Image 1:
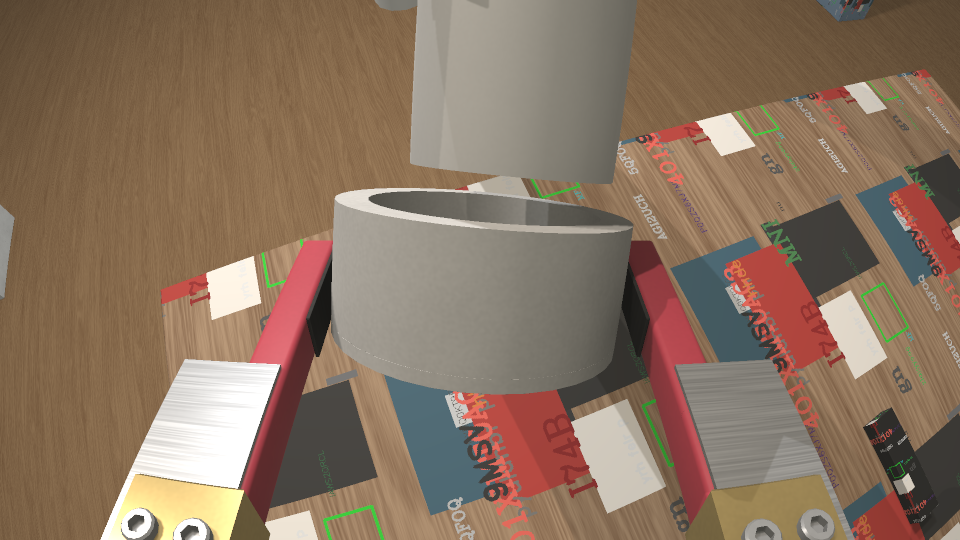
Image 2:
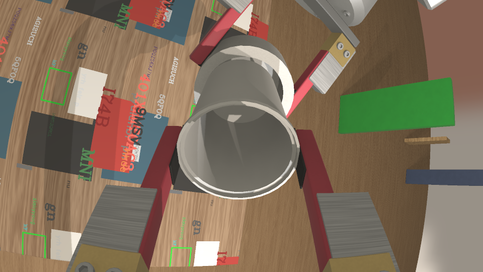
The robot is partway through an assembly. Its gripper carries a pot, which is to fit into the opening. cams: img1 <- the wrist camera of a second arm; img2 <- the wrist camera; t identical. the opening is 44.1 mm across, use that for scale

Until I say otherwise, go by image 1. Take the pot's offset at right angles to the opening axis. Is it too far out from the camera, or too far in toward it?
Too far in toward the camera, 1 mm.
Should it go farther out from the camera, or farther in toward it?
Farther out from the camera, 1 mm.
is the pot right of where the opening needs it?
yes
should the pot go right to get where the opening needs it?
no
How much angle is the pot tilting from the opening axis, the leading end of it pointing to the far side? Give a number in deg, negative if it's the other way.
0
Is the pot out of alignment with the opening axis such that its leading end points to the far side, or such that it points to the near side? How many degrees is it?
0°
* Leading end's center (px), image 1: x=511, y=170
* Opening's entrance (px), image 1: x=484, y=205
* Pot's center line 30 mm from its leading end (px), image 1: x=526, y=13
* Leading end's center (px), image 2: x=240, y=93
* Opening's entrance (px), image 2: x=244, y=94
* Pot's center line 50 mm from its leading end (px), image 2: x=238, y=149
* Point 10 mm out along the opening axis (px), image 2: x=243, y=102
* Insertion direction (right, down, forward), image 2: [0.01, -0.56, 0.83]
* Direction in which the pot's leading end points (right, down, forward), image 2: [0.01, -0.56, 0.83]
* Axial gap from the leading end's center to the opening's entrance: 7 mm
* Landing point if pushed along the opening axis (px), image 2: x=240, y=87
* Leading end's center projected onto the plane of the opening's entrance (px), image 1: x=507, y=208
